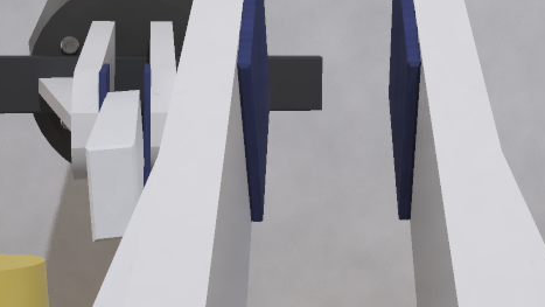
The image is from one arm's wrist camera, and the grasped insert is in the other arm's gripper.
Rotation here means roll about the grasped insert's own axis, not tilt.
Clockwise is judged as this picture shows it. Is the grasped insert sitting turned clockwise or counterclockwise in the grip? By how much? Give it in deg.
Counterclockwise, 5°
